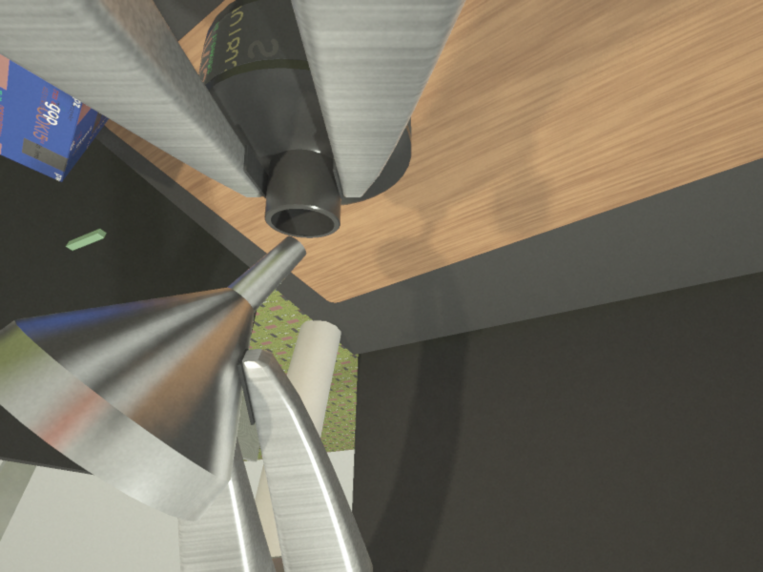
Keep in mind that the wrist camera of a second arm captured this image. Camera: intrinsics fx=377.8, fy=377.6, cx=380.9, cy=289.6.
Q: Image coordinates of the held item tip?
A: (296, 246)
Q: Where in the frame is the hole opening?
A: (303, 223)
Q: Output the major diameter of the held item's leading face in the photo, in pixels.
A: 27
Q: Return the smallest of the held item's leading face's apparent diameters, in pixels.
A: 11
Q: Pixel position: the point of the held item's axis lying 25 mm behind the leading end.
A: (244, 296)
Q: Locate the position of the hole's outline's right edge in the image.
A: (334, 226)
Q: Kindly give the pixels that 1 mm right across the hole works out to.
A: 3.1
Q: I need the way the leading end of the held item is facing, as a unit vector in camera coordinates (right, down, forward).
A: [0.54, -0.69, 0.49]
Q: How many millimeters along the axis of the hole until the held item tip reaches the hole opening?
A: 6 mm
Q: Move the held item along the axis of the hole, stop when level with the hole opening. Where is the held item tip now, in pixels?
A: (297, 231)
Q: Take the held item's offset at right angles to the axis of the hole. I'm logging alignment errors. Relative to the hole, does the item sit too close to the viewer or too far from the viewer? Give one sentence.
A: It sits too far from the viewer.
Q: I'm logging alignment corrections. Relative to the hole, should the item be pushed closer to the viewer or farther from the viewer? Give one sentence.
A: It should be pushed closer to the viewer.
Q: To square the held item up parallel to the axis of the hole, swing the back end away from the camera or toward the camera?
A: away
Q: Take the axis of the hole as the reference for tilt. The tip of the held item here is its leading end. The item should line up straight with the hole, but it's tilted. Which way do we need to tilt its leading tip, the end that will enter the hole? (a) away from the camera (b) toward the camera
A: b
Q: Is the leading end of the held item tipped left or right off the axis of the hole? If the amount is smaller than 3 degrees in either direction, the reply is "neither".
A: right
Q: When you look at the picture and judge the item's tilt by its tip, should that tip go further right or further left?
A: The tip should go further left.
